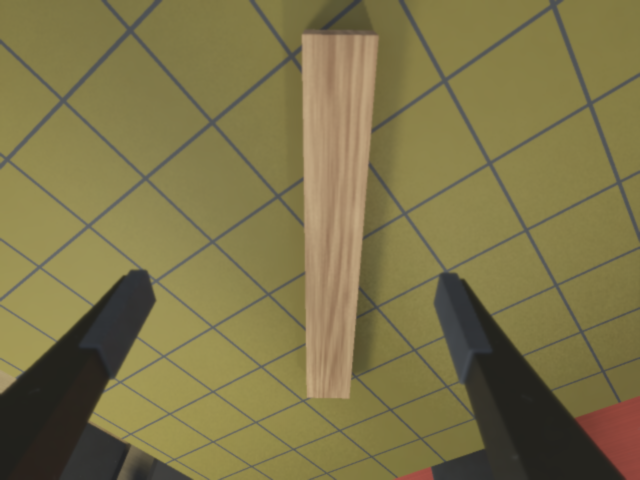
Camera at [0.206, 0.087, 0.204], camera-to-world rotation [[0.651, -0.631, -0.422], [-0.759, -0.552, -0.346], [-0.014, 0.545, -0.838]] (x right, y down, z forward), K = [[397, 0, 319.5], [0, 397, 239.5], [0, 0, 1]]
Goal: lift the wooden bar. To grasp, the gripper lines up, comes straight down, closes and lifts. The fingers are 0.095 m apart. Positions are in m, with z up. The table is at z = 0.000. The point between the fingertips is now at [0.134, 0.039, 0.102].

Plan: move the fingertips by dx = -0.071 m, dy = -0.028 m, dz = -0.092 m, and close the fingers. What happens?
A finger hits the wooden bar on the way in.

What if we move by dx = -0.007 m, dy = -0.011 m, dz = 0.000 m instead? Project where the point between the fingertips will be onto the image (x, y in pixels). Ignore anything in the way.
[304, 314]

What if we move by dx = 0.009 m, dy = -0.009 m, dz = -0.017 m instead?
[331, 256]

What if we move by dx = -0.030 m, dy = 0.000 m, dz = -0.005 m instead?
[245, 323]

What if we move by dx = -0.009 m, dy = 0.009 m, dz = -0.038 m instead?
[268, 229]

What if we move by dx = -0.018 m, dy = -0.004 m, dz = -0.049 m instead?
[283, 244]
